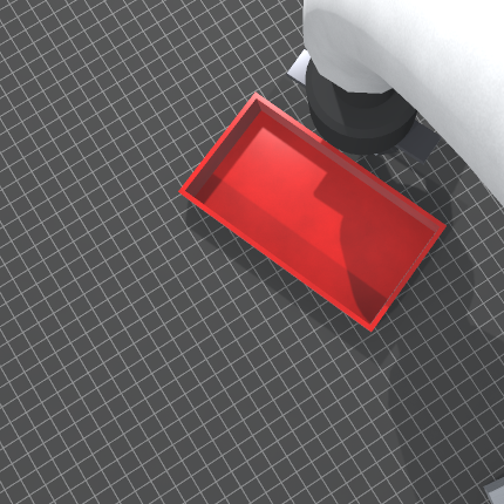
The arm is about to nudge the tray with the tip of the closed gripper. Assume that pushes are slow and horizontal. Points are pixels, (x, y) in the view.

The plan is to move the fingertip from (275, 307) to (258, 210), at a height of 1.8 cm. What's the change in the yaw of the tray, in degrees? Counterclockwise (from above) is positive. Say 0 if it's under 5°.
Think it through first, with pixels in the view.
In the view, it goes mostly up.
The center of mass is at (313, 213).
The push's line passes left of the center of mass.
Pushing up, left of the center of mass, turns it clockwise.
Answer: -20
